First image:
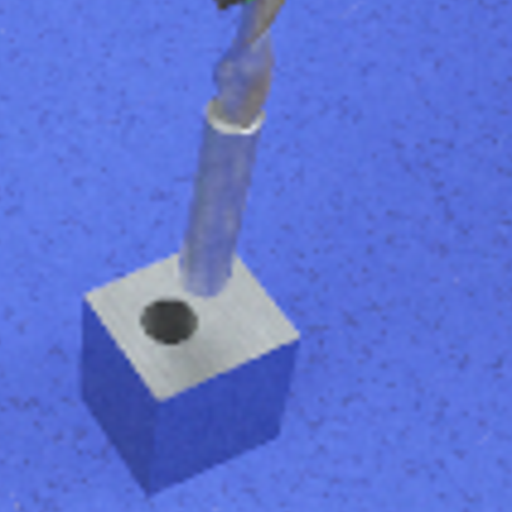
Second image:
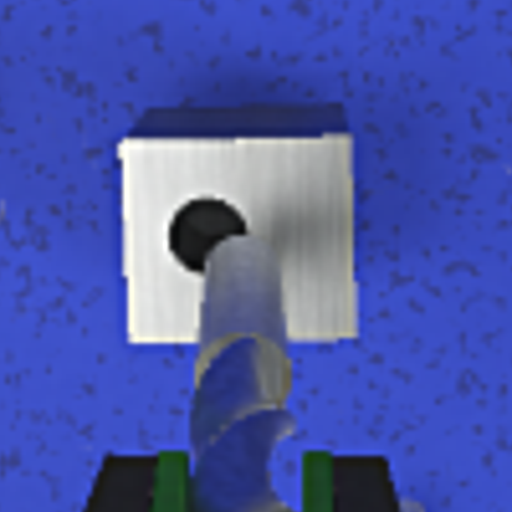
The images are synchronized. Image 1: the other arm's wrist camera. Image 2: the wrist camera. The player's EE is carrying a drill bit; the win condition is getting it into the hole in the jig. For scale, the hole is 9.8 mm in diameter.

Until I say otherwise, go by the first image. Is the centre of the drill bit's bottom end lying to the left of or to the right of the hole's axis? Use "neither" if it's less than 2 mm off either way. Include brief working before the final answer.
Leading end at (202, 280), hole at (169, 320)
Gap along the axis ≈ 11.1 mm
Pushed straight in, it lands at (197, 318)
Its miss has a component of 27.8 px to the right
Scale that way ≈ 5.94 px/mm
Offset = 27.8 / 5.94 = 4.7 mm
Answer: Right

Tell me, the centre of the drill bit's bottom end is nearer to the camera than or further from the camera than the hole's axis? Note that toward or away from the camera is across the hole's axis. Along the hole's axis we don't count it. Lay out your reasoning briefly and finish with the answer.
The first image: leading end at (202, 280), hole at (169, 320)
The second image: leading end at (242, 270), hole at (207, 236)
Let g be the gap along the axis, d the offset away from the first image's camera, and s the offset to the right in the first image
s ≈ 4.7 mm
In the first image it looks 7.4 mm out along the axis: 0.58 g + 0.82 d - 0.01 s = 7.4
In the second image it looks 2.7 mm out along the axis: 0.21 g - 0.92 d + 0.33 s = 2.7
Solving: g = 11.0 mm, d = 1.3 mm
Answer: Further

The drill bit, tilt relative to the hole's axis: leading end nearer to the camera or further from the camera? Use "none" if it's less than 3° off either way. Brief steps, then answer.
If it were straight, the drill bit would be seen about 36° from end-on
It's seen about 37° from end-on
Its tail end leans 37 - 36 = 1° further from the camera, so its leading end points nearer to the camera
Answer: none
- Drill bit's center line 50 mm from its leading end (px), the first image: (242, 74)
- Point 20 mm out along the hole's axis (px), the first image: (177, 251)
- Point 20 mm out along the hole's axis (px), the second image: (197, 273)
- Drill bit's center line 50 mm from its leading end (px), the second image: (243, 408)
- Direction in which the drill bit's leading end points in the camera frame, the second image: [-0.01, 0.00, 1.00]
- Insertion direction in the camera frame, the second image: [0.03, 0.01, 1.00]
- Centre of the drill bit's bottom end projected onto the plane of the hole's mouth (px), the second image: (245, 250)

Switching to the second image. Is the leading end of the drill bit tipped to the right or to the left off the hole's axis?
Left

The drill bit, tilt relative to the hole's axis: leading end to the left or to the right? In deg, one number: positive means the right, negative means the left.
-2
